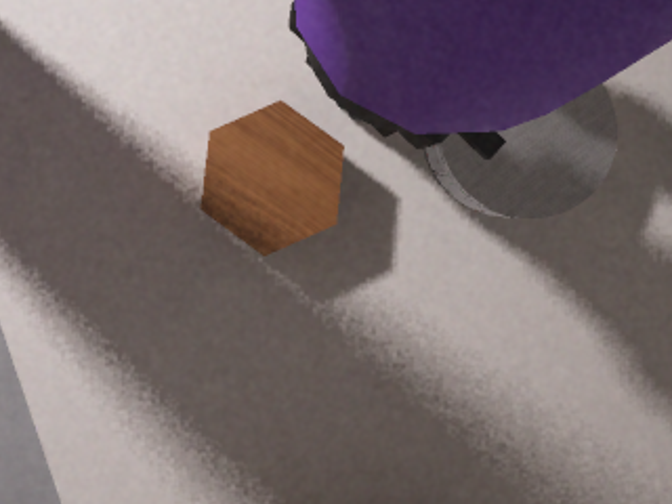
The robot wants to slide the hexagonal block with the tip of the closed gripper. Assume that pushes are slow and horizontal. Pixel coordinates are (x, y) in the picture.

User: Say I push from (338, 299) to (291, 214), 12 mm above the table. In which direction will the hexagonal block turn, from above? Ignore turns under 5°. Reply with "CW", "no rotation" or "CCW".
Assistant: no rotation
